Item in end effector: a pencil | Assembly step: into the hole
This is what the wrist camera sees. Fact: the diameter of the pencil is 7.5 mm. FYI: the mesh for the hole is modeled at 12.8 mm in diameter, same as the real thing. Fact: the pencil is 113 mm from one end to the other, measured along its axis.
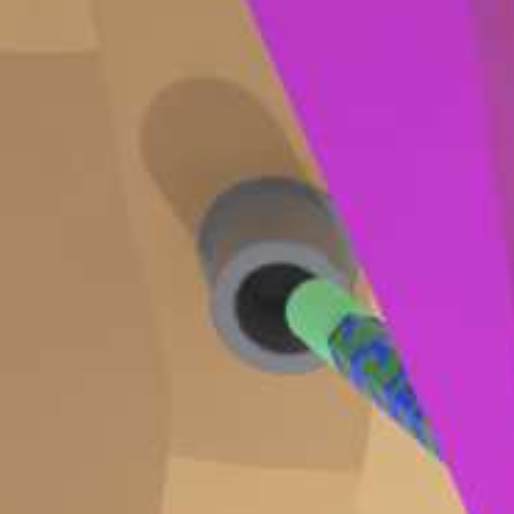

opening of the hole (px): (284, 310)
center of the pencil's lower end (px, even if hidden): (313, 307)
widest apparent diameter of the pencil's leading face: 46 px
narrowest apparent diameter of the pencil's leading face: 42 px
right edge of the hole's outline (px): (333, 309)
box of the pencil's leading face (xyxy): [291, 284, 334, 329]
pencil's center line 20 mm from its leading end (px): (393, 373)
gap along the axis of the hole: 22.2 mm
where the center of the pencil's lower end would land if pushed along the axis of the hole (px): (305, 248)

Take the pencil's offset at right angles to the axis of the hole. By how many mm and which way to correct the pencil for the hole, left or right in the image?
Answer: 3.5 mm left

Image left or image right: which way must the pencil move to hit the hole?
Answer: Image left

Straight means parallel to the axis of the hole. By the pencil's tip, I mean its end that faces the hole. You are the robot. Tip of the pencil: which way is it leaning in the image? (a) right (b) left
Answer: b

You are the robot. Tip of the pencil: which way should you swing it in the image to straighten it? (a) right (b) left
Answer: a

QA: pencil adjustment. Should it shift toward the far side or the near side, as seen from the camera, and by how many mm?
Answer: Far side, 8.4 mm

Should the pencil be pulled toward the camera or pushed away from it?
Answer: pushed

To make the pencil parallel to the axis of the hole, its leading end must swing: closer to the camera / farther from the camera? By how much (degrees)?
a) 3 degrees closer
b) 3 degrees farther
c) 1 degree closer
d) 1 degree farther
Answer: b
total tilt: 22 degrees
